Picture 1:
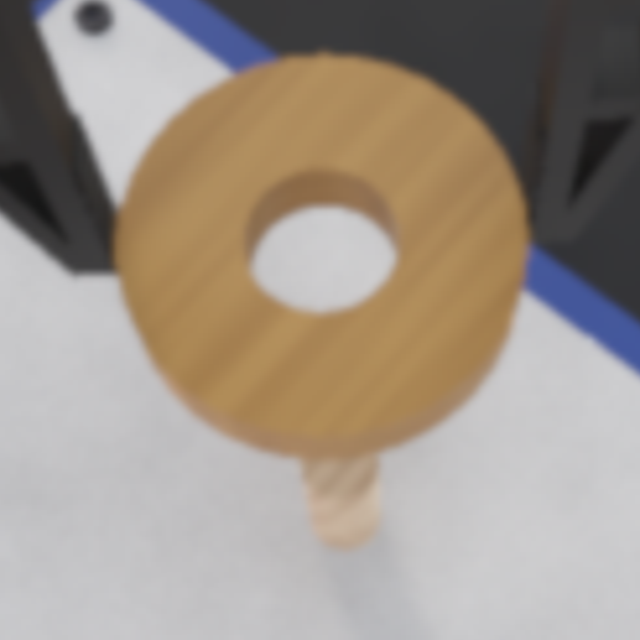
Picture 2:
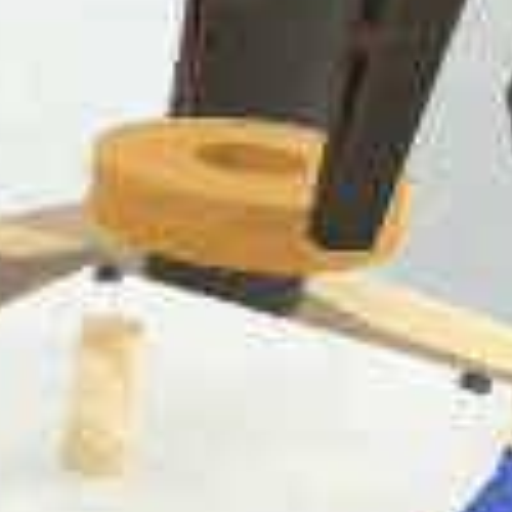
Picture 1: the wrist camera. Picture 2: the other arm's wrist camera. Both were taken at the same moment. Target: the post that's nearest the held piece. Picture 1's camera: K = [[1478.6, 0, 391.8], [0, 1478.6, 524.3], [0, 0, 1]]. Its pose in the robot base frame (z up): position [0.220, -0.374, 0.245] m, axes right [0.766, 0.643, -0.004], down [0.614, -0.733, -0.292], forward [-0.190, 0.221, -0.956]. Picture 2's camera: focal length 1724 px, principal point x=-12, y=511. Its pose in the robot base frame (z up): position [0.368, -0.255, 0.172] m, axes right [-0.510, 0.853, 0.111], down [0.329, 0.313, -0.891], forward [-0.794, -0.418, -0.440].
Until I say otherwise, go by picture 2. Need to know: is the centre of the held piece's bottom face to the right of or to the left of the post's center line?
Right
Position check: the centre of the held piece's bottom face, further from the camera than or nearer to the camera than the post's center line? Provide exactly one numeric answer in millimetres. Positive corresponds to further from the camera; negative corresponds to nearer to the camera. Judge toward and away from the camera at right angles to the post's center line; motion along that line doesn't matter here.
5
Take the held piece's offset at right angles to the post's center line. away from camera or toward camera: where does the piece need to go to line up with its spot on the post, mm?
toward camera, 5 mm
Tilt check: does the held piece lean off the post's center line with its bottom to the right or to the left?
Right
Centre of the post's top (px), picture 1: x=339, y=461
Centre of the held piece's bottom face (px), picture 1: x=325, y=274
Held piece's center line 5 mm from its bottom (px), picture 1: x=322, y=252
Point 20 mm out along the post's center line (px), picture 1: x=331, y=388
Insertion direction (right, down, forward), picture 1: [0.00, 0.29, 0.96]
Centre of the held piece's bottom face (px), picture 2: x=242, y=221
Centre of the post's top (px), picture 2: x=113, y=325
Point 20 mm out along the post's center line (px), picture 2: x=137, y=167
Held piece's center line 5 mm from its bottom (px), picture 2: x=247, y=181
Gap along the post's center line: 14 mm
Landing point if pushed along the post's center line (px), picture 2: x=222, y=328
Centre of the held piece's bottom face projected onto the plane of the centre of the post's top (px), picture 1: x=331, y=333
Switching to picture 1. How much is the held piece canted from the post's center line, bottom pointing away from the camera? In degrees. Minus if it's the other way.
2.4
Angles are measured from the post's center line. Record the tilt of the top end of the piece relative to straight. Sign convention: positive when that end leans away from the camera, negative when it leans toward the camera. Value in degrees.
-2.4°
